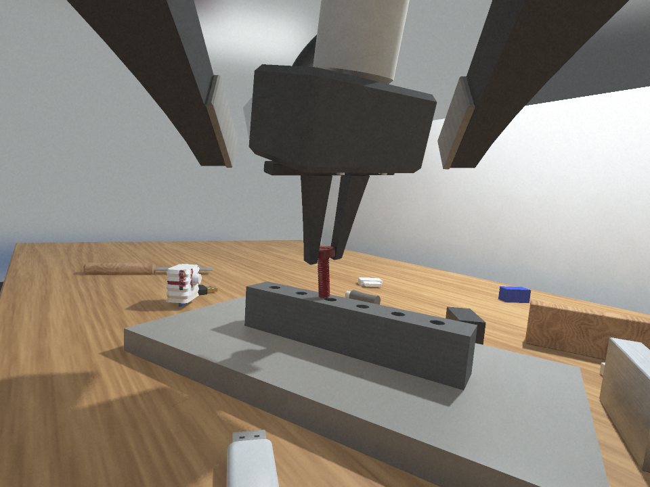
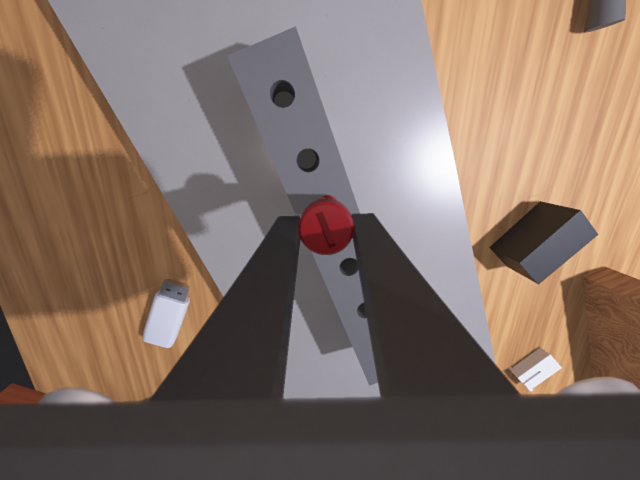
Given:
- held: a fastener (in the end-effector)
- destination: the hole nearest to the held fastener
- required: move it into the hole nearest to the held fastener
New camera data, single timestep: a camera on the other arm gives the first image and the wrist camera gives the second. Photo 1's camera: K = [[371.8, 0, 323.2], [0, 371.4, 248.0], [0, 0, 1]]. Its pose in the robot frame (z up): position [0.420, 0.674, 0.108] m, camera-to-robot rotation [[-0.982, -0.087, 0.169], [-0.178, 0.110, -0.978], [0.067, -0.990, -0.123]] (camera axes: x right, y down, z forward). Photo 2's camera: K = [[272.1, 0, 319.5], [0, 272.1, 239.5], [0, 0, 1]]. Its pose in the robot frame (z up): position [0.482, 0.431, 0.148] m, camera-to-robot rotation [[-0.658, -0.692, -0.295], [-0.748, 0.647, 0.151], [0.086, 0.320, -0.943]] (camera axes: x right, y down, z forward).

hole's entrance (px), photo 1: (330, 299)
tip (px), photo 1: (324, 296)
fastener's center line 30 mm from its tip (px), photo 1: (322, 252)
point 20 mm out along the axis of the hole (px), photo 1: (332, 269)
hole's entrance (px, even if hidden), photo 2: (330, 217)
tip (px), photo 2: (327, 204)
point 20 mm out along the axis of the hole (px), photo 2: (337, 232)
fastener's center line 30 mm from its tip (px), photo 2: (326, 227)
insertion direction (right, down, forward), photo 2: [-0.09, -0.32, 0.94]
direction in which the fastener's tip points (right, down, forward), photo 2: [0.04, -0.33, 0.94]
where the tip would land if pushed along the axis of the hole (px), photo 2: (327, 204)
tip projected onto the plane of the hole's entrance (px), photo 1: (324, 297)
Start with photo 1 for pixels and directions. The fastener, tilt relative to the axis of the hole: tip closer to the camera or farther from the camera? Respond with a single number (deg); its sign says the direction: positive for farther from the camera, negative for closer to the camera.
5
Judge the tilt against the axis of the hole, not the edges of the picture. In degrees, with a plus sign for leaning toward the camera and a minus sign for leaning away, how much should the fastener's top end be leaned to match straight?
-5°
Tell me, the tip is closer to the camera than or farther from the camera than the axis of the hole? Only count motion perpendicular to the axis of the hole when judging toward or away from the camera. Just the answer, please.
farther
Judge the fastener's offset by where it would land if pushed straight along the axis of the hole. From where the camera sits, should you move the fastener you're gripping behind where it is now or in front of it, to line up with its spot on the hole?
In front
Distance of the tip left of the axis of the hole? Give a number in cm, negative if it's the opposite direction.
0.43
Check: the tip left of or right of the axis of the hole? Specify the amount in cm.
left, 0.43 cm
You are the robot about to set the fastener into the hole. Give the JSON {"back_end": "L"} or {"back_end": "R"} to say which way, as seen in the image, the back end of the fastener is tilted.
{"back_end": "L"}
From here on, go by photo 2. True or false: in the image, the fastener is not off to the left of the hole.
False
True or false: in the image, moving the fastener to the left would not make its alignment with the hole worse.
False
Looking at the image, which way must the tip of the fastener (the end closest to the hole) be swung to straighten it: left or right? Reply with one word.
left
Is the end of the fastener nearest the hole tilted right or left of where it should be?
right
